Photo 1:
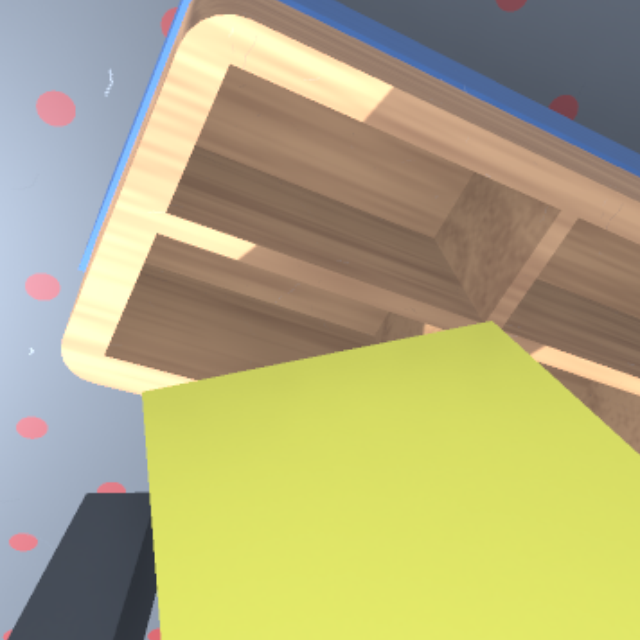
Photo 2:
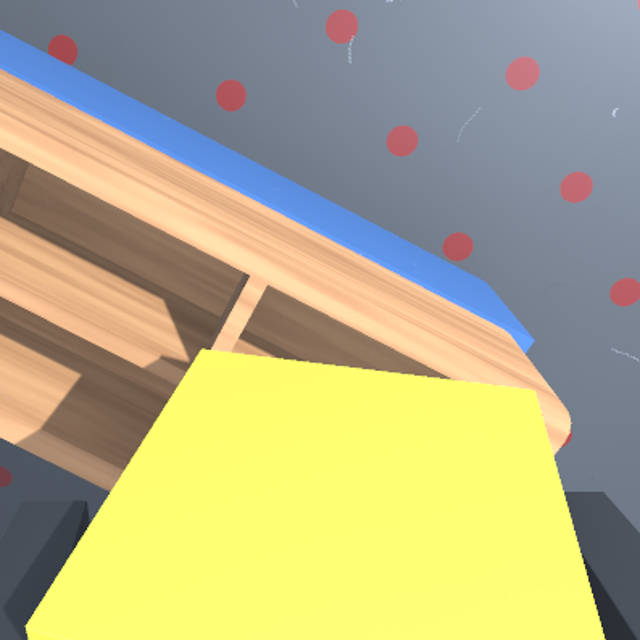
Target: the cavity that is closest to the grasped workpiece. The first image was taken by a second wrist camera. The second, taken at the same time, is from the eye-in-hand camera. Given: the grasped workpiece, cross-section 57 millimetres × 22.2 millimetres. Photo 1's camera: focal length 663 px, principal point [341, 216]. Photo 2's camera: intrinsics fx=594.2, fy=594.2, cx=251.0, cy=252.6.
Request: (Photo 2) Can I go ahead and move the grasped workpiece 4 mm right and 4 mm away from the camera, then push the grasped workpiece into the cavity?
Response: No. Swing the grasped workpiece's back end 10° right and 5° toward the camera, pivoting on its leading end. Twist it 27° clockwise, as seen from its back end. Then make that move, and guide it straight in.
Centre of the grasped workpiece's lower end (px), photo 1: [332, 411]
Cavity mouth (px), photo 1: [297, 347]
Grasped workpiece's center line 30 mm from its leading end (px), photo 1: [406, 556]
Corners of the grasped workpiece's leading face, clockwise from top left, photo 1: [141, 391], [491, 320], [485, 428], [160, 510]
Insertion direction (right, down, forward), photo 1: [-0.16, -0.45, 0.88]
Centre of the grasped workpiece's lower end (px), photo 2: [354, 419]
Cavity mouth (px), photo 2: [371, 403]
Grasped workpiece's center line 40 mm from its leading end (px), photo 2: [319, 627]
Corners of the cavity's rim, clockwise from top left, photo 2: [267, 284], [536, 422], [466, 513], [212, 385]
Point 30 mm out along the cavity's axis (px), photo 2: [388, 504]
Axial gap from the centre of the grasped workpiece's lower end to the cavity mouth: 13 mm
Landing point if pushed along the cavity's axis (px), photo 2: [350, 385]
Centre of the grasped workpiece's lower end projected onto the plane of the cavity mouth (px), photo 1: [322, 361]
